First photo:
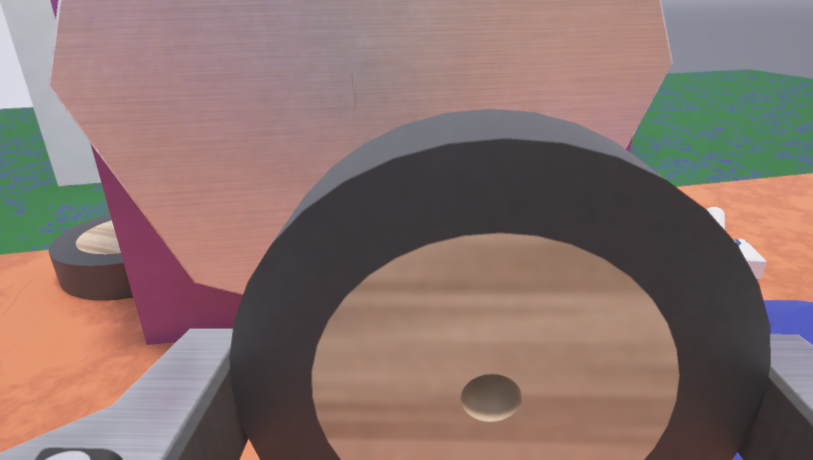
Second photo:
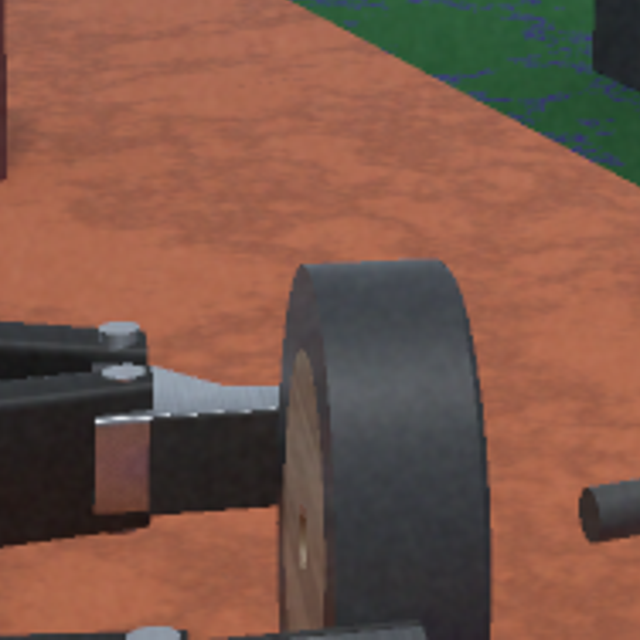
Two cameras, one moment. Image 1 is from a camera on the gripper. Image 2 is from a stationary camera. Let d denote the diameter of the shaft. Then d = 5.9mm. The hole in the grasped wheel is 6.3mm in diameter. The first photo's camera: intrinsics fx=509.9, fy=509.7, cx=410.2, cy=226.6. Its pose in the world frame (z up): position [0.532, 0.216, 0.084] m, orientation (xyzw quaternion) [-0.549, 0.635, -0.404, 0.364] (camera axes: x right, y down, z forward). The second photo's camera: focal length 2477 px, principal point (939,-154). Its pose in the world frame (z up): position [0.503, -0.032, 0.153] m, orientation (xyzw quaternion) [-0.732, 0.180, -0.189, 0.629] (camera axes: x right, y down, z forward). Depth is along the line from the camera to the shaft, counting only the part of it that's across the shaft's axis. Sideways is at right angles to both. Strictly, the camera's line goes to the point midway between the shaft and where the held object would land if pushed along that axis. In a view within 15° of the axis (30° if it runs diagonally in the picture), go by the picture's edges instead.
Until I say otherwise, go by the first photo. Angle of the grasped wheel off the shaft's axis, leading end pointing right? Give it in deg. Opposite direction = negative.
9

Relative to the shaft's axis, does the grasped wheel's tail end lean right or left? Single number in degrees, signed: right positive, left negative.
-9

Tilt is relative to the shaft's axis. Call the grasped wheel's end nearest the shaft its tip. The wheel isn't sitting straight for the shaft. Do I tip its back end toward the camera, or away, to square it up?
Away

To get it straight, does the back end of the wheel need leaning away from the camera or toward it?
Away from the camera

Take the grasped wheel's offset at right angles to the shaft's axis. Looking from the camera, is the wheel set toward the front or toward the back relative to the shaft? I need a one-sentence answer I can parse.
It is set toward the front.

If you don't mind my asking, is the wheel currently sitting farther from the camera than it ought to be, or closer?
closer

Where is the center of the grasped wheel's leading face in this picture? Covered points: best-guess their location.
(479,320)

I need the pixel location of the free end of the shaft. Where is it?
(458,271)

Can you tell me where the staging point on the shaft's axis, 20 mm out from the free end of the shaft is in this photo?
(493,350)

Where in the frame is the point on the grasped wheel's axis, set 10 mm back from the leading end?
(487,371)

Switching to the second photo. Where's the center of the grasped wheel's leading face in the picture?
(445,525)

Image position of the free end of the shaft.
(589,515)

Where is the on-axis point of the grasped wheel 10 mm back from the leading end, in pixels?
(346,533)

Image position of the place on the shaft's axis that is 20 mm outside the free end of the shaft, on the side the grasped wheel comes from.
(405,547)

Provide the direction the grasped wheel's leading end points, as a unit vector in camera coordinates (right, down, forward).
[0.94, 0.01, 0.35]

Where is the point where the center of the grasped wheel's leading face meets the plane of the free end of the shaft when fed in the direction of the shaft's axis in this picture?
(587,501)

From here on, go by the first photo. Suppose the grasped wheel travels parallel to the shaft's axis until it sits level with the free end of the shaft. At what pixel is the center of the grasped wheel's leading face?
(454,264)
